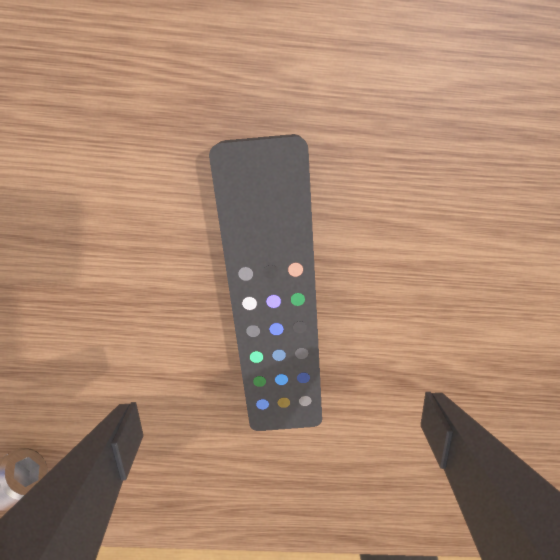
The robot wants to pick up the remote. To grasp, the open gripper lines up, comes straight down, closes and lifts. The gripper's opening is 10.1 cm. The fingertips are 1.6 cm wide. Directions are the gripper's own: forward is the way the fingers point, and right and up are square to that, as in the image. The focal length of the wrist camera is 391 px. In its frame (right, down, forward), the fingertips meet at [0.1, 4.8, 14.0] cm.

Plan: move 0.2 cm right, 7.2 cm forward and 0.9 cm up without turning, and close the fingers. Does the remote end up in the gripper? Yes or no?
Yes

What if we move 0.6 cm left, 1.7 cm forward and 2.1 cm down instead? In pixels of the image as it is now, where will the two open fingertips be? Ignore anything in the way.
[146, 428] and [388, 419]

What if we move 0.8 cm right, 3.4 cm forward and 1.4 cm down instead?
[187, 386] and [410, 378]

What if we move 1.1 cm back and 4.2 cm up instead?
[103, 334] and [452, 322]

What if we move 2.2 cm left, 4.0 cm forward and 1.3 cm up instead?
[113, 330] and [344, 322]

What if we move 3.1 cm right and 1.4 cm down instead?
[230, 445] and [499, 435]

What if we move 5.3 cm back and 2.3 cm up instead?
[45, 515] and [522, 497]
